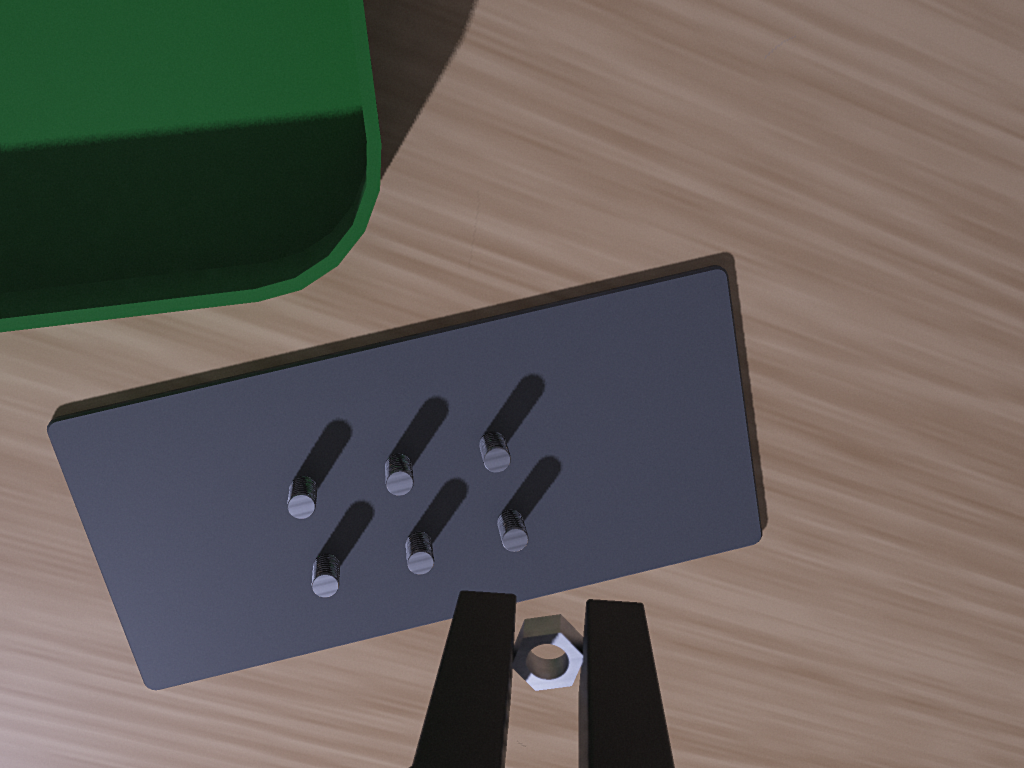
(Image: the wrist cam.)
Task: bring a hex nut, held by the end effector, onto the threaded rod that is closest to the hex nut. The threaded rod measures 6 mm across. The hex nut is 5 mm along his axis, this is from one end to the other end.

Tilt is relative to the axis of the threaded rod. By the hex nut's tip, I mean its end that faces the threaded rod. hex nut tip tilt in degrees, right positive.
11
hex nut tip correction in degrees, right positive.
-11
